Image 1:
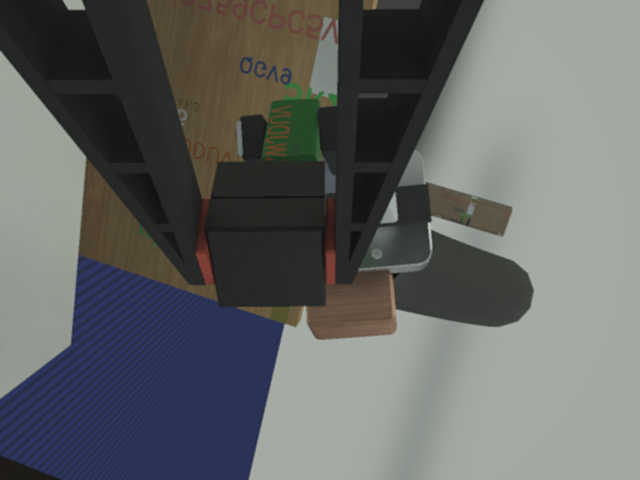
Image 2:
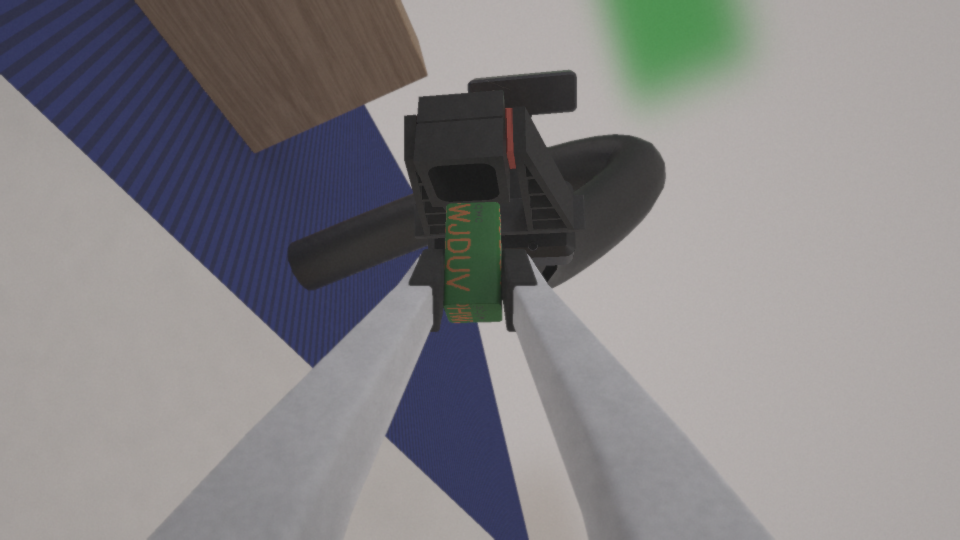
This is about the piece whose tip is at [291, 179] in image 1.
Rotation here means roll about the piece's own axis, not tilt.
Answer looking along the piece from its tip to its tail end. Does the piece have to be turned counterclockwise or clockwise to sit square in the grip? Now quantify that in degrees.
4° counterclockwise
